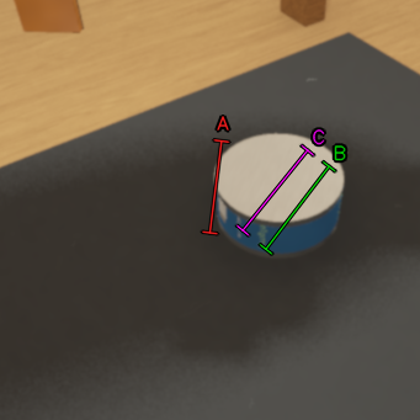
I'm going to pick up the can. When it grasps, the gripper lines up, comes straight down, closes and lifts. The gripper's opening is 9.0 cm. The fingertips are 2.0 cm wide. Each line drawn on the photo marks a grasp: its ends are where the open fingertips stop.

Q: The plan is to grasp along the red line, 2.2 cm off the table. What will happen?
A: A finger catches its edge, and pushes it aside.
